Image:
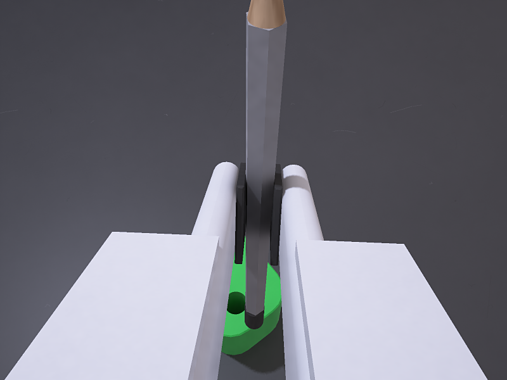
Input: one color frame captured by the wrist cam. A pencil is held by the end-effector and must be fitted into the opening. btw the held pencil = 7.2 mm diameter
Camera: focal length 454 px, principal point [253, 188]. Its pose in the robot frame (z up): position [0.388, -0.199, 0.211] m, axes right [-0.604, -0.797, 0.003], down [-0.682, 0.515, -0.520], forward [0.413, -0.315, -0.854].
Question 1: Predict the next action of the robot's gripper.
Swing the pencil's back end 7° closer to the camera, pivoting on its lower end. Move the pencil 6.7 mm left and 8.6 mm farther from the camera. Then push it straight in.
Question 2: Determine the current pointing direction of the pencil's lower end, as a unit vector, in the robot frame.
[-0.09, 0.08, -0.99]
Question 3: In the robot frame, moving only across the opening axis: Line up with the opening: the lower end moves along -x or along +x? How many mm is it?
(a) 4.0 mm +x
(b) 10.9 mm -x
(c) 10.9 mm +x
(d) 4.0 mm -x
c
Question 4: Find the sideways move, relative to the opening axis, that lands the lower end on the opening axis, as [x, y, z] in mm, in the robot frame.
[10.9, 0.8, 0.0]
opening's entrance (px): [235, 302]
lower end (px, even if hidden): [253, 321]
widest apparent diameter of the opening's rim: 23 px
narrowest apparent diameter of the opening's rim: 22 px
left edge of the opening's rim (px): [224, 303]
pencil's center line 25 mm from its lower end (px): [255, 292]
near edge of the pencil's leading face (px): [254, 327]
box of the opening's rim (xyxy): [224, 291, 247, 314]
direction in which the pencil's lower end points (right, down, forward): [-0.01, 0.62, 0.79]
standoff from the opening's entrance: 4.0 mm
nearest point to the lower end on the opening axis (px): [235, 299]
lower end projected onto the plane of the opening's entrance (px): [253, 323]
